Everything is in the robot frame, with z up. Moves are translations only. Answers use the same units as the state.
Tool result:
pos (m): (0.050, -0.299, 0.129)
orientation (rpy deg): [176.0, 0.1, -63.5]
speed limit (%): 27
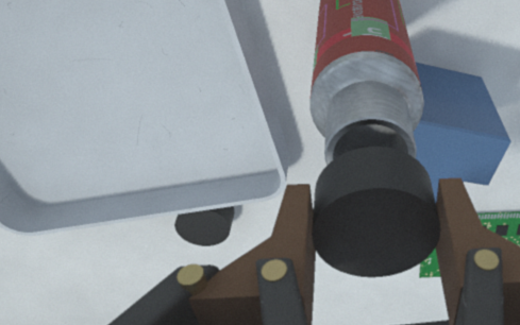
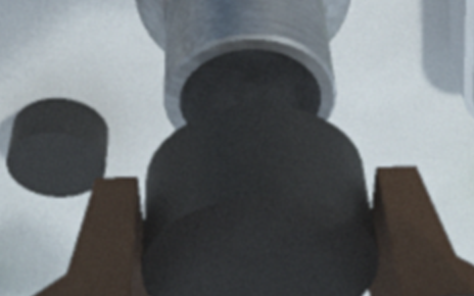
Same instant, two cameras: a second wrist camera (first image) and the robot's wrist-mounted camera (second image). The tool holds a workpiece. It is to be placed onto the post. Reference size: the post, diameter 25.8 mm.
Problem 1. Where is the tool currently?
(0.050, -0.299, 0.129)
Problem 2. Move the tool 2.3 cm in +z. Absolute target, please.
(0.050, -0.299, 0.152)
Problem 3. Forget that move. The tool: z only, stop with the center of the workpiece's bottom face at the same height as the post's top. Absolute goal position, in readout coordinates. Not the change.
(0.050, -0.299, 0.114)
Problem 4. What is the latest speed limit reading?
27%
